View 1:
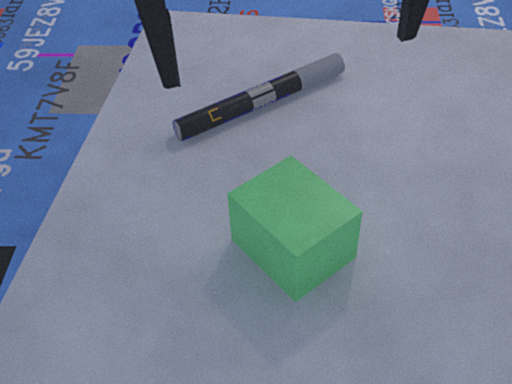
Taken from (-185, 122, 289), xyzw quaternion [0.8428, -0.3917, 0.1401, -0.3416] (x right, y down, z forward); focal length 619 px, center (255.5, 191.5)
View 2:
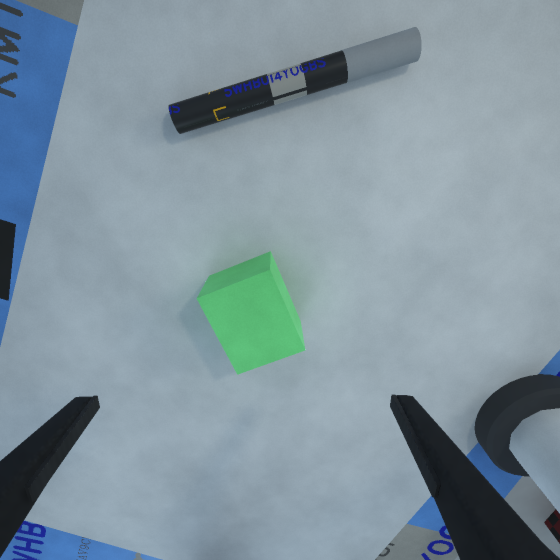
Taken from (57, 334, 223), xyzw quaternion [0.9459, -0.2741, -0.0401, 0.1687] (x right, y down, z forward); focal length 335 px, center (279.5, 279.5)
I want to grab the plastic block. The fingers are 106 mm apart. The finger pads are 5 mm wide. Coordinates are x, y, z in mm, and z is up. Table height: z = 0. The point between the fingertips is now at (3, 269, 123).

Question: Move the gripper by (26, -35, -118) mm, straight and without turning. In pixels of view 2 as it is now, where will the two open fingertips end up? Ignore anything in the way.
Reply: (242, 305) and (390, 306)

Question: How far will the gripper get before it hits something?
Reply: About 89 mm

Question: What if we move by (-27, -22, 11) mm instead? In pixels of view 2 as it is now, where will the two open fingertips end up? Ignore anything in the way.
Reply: (70, 496) and (359, 494)

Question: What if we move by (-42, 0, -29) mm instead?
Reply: (61, 399) and (290, 398)
